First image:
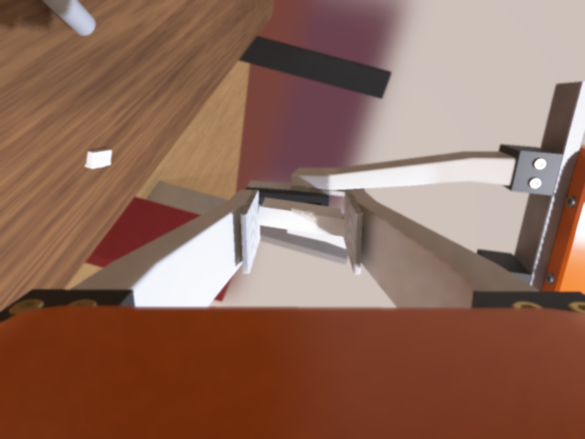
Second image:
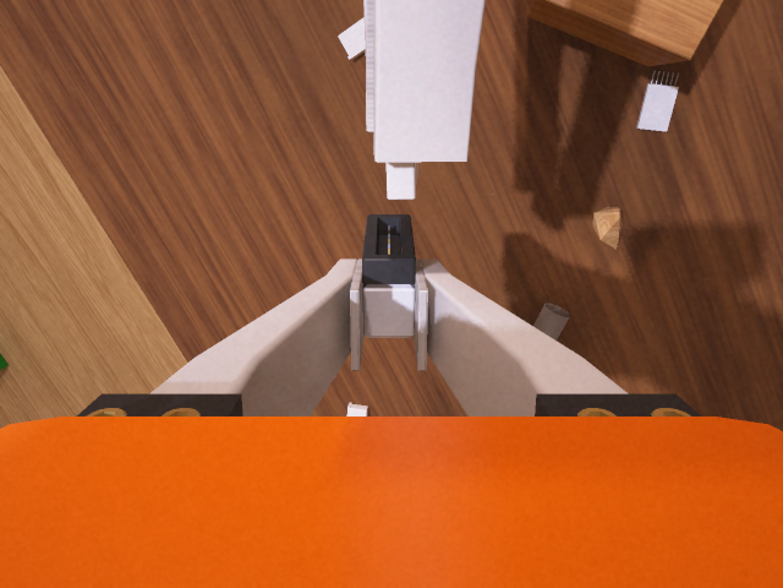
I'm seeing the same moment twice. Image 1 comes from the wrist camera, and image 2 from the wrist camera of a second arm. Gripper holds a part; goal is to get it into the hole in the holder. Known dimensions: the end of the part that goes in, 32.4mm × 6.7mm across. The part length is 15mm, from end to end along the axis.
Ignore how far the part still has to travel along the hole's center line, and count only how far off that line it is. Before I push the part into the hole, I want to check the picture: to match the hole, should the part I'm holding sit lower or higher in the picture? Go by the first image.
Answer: lower

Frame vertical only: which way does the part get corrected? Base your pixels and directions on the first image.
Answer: Toward the bottom

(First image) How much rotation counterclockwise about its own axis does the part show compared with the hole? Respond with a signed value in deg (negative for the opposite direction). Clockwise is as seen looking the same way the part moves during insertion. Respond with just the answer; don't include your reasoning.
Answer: -4

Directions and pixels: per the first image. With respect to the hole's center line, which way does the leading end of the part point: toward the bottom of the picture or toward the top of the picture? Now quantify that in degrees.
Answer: 2 degrees up

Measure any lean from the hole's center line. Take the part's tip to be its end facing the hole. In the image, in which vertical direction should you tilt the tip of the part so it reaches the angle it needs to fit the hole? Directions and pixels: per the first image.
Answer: Down

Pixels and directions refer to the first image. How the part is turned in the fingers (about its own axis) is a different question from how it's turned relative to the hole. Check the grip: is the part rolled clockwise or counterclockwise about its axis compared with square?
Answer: Clockwise

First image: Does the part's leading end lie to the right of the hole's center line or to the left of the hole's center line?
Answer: Right
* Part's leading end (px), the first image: (301, 210)
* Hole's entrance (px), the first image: (285, 208)
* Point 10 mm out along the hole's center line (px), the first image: (285, 214)
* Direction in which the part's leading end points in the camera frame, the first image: [0.03, -0.31, 0.95]
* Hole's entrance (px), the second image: (388, 234)
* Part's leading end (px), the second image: (404, 183)
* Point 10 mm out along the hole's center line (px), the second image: (388, 200)
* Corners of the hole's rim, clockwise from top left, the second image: (377, 217), (400, 217), (402, 254), (375, 254)
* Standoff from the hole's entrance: 16.4 mm
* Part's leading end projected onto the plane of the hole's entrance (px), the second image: (403, 242)
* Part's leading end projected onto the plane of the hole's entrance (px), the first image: (301, 200)
